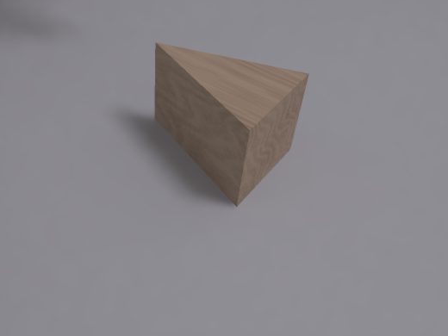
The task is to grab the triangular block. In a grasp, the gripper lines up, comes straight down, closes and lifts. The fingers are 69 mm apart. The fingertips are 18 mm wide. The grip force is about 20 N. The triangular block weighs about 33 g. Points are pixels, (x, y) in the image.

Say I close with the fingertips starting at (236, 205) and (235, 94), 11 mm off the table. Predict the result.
It's held firmly, and lifts cleanly.
